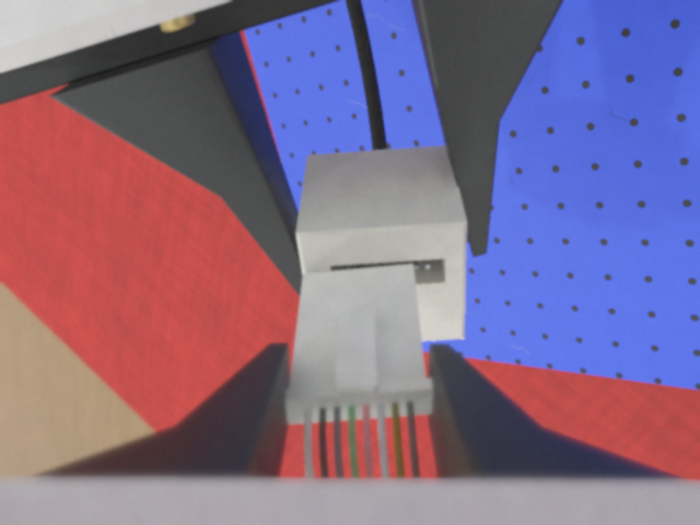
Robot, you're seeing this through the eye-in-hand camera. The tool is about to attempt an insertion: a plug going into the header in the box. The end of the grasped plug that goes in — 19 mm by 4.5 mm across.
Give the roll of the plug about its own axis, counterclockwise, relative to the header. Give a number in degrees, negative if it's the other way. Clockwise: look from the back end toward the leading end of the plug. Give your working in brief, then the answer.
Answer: Across its leading end, its midline runs from (305, 283) to (414, 273)
Matched to the header, that would run from (305, 281) to (414, 274)
So it's rolled about 2° counterclockwise
Answer: 2
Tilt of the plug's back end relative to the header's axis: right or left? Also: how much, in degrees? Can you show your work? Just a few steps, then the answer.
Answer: Leading end at (359, 278)
20 mm back along its center line: (359, 359)
If it were straight, that would be at (359, 359)
The difference has a component of 0.0 px right
At about 6.72 px/mm, that's 0.0 / 6.72 = 0.0 mm
Its back end leans asin(0.0 / 20) = 0° that way
Answer: 0°
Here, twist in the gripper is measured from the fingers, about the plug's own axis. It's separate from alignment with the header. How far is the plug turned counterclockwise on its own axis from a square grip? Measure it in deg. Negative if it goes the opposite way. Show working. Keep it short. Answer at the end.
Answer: Across its leading end, its midline runs from (305, 283) to (414, 273)
Square in the fingers, that would run from (304, 278) to (414, 278)
So it's rolled about 7° counterclockwise
Answer: 7
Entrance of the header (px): (388, 274)
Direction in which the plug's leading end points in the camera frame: [0.00, -0.59, 0.81]
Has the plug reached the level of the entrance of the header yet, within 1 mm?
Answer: Yes
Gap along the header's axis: 0.5 mm
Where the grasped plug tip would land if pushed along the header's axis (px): (359, 276)
